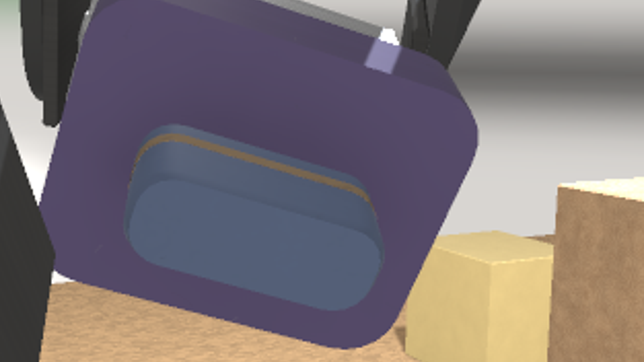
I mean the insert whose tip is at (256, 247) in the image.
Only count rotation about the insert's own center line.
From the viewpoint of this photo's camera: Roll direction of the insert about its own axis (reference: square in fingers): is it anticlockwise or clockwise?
clockwise
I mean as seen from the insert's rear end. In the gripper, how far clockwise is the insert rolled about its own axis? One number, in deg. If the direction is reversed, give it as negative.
-13
